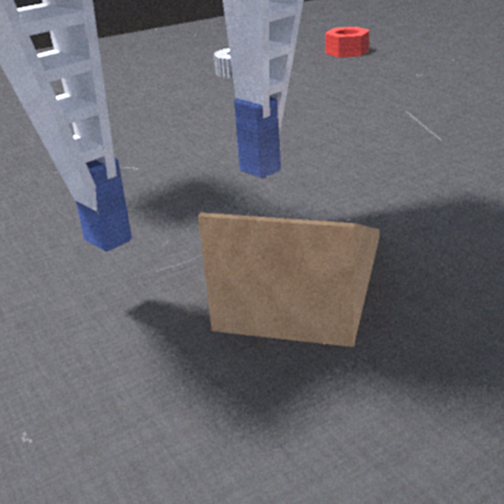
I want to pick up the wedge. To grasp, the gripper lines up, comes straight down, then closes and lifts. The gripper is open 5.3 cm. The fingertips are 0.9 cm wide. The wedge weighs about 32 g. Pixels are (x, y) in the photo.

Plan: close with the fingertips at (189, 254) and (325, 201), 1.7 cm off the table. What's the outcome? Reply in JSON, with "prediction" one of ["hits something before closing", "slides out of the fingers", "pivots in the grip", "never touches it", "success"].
{"prediction": "slides out of the fingers"}
